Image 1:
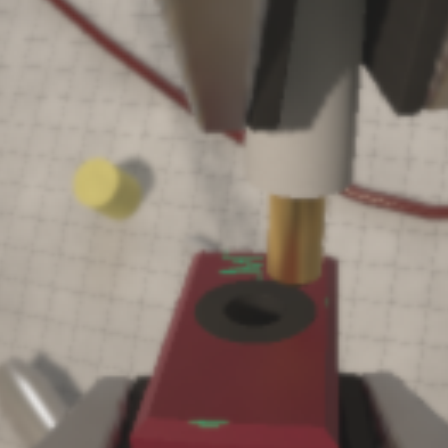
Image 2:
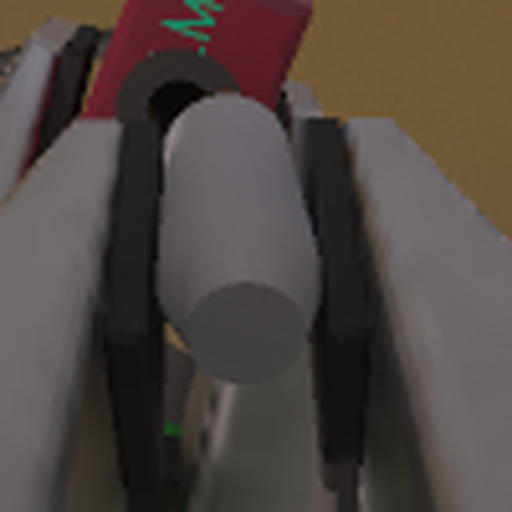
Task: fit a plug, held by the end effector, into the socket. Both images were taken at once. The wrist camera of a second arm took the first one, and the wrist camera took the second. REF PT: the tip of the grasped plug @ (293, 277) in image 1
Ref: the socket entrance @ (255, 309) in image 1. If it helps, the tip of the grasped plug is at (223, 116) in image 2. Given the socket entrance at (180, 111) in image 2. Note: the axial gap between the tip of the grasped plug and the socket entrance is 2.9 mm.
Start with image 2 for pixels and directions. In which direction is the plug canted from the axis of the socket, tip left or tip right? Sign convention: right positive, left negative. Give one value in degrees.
-2

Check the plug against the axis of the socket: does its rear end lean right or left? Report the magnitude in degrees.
right, 2°

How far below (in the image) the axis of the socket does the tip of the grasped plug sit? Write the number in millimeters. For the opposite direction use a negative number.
-0.3
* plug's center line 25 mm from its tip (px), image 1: (306, 28)
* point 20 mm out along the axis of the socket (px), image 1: (252, 117)
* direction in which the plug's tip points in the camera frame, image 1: [-0.04, 0.94, 0.33]
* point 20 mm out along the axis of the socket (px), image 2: (169, 174)
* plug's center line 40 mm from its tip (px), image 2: (242, 301)
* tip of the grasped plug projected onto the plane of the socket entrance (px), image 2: (223, 108)
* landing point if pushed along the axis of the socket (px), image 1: (293, 301)

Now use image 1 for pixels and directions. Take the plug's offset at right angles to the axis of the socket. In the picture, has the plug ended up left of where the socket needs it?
No

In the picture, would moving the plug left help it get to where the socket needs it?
Yes
